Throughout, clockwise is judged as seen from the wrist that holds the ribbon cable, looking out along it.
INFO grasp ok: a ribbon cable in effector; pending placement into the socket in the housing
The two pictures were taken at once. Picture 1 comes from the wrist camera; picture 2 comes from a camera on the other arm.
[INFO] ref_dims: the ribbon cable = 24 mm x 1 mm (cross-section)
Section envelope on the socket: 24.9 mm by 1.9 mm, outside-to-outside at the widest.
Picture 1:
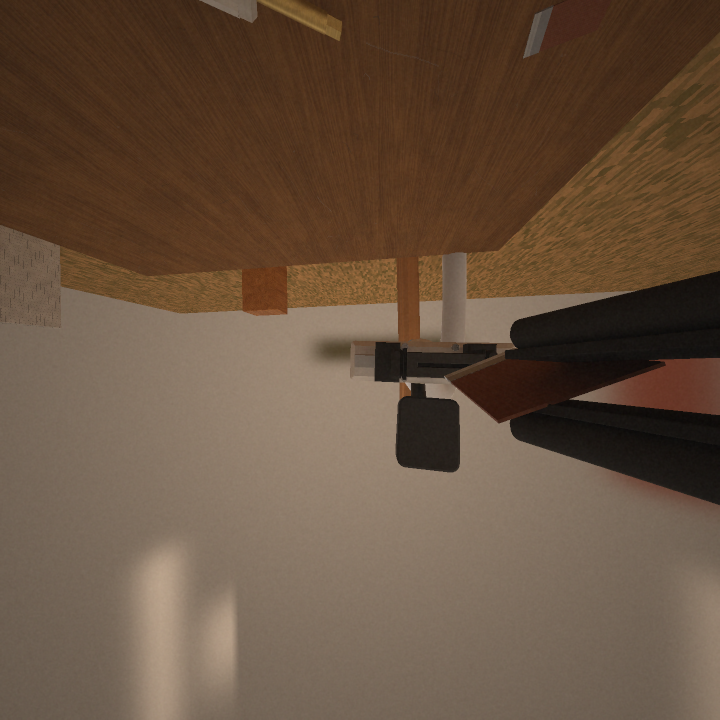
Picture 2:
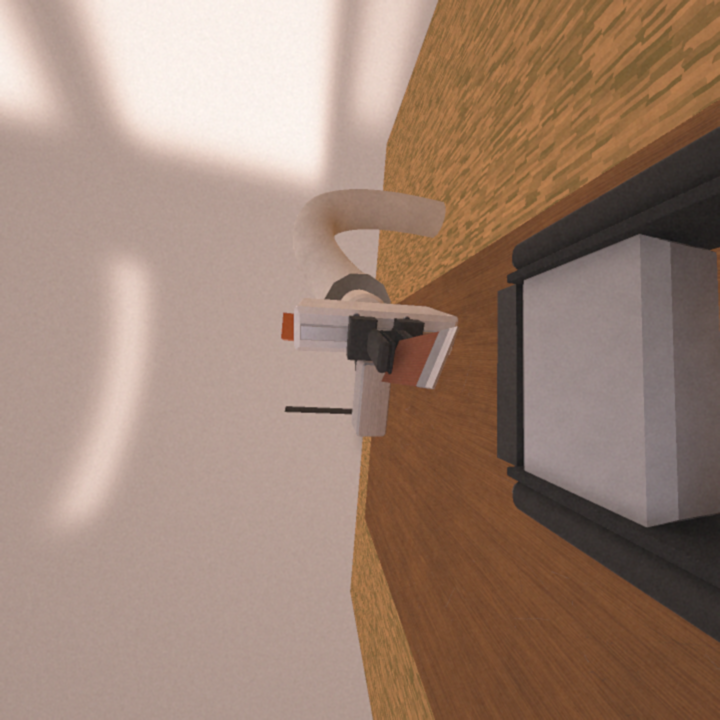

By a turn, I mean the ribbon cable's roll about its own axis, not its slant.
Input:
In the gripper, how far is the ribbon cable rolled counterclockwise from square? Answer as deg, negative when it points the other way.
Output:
25
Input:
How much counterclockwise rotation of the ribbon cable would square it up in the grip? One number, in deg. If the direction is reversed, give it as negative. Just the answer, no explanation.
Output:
-25
